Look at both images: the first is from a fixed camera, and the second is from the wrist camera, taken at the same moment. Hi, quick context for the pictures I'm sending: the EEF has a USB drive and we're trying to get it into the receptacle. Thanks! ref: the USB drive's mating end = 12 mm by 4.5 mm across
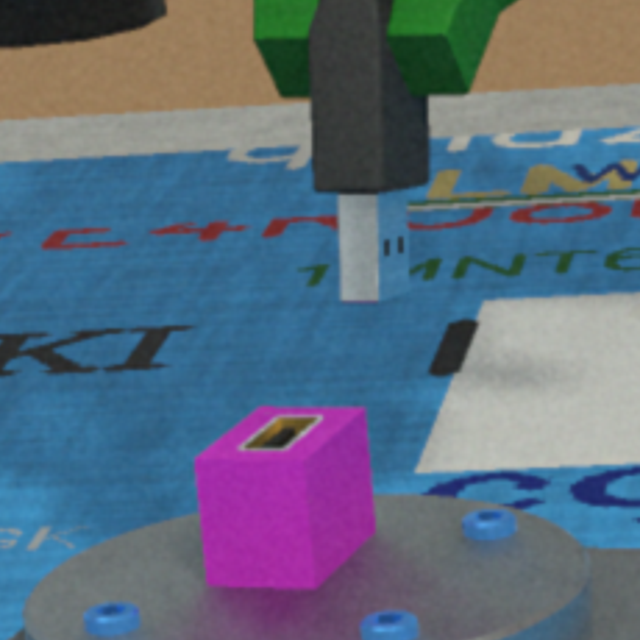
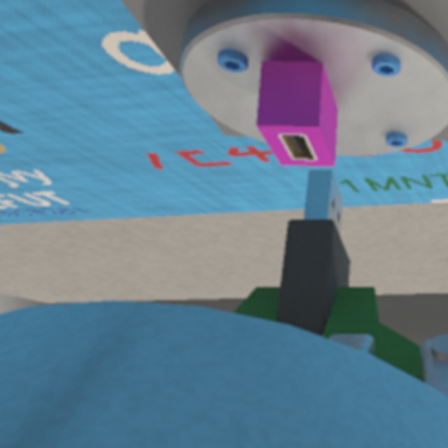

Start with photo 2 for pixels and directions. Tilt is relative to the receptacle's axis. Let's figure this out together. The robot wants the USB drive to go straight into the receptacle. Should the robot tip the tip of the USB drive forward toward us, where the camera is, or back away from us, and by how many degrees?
Forward toward us, 10 degrees.
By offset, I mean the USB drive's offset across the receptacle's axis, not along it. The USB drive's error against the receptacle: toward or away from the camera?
Toward
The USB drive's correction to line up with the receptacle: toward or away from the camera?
Away
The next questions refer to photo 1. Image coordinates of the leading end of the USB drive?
(375, 298)
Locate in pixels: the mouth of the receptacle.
(281, 433)
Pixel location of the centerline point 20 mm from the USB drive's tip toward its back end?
(370, 116)
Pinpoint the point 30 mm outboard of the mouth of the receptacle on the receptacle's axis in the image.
(255, 166)
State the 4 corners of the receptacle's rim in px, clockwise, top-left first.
(241, 449), (280, 417), (320, 417), (281, 449)
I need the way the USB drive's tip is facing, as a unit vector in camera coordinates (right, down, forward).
[0.03, 0.99, 0.13]
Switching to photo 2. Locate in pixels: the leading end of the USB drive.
(326, 185)
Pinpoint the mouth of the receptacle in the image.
(298, 147)
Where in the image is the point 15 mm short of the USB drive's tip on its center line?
(320, 254)
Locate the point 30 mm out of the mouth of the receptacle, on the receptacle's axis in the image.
(289, 281)
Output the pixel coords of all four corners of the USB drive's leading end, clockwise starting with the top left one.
(308, 168), (332, 168), (343, 200), (321, 200)
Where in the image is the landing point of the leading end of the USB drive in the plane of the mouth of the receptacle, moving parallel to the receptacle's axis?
(330, 126)
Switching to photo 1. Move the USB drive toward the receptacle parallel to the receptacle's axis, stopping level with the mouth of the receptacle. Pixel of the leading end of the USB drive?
(385, 407)
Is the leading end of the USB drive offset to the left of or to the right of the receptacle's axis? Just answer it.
Right
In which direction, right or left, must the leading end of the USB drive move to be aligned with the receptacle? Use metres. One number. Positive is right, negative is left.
-0.0117
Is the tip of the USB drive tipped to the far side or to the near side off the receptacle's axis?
Near side
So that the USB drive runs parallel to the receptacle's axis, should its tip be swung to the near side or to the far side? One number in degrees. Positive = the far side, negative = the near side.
+10
